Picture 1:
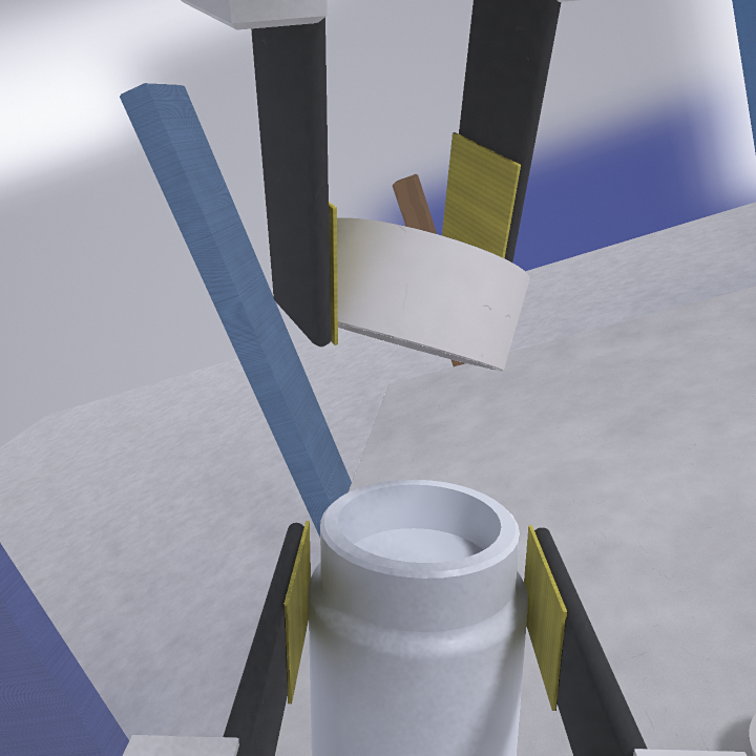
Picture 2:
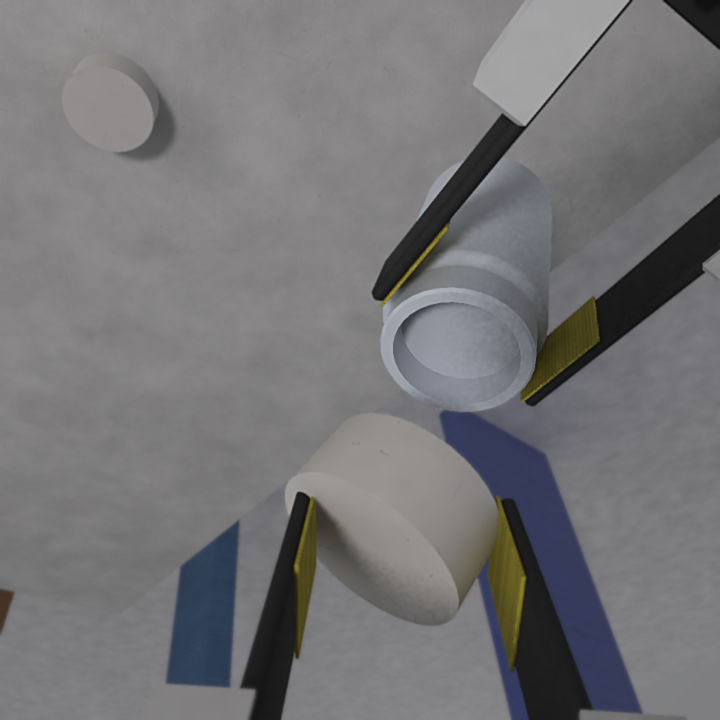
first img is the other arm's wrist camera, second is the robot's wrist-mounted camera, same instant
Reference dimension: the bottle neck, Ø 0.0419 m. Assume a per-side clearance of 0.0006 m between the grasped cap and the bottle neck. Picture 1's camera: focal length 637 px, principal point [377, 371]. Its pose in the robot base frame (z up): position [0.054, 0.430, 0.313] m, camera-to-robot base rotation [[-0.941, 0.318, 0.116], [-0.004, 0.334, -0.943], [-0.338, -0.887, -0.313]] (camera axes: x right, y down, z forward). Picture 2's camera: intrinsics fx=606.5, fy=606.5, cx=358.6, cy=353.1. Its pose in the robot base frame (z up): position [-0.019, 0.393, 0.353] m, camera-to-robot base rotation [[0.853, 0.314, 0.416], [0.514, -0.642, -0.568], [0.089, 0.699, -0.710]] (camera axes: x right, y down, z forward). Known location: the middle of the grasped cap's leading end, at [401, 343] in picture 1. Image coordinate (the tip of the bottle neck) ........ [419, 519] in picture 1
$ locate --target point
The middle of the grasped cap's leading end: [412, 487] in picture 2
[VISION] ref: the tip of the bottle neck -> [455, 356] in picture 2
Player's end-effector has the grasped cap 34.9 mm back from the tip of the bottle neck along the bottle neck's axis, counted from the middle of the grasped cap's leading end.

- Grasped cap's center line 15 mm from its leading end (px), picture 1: [419, 277]
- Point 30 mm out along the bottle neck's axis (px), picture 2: [437, 434]
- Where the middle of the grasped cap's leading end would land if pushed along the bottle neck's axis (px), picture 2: [435, 393]
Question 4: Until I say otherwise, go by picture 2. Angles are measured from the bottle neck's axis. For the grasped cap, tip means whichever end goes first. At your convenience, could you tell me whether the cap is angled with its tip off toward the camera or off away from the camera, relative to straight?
Toward
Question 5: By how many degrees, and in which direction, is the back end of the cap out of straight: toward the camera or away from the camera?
5°, away from the camera
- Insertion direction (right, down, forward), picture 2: [0.25, -0.60, 0.76]
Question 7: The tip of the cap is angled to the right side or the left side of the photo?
It is angled to the right side.
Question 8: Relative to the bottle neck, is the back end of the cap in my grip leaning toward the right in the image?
No
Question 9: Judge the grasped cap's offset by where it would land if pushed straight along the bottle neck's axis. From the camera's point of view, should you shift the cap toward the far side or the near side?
The near side
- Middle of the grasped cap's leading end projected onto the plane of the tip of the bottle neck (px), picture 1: [398, 488]
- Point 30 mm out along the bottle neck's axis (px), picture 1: [422, 383]
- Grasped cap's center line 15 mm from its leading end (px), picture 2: [378, 533]
